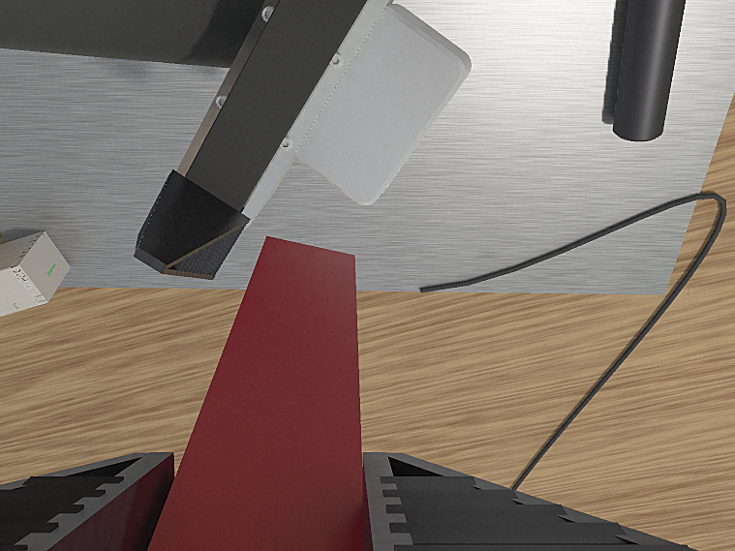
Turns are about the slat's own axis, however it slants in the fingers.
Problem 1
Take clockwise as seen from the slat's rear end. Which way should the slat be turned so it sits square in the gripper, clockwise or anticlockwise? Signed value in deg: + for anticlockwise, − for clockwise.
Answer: 13

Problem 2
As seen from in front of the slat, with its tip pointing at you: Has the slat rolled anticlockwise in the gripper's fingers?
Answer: Yes

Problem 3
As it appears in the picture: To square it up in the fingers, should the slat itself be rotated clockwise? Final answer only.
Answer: No
